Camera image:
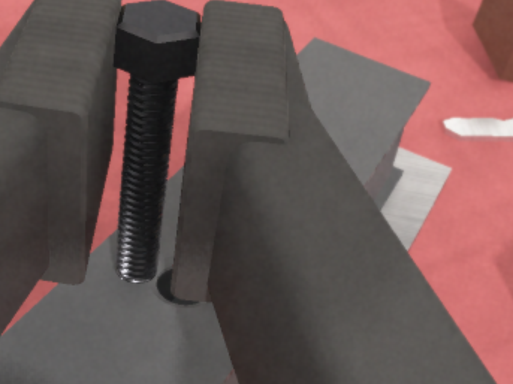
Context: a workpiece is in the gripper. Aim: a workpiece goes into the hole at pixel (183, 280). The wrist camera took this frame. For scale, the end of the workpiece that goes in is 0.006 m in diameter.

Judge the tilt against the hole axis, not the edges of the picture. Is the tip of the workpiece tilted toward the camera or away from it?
toward
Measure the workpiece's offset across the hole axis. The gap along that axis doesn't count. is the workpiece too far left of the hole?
yes
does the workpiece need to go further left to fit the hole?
no
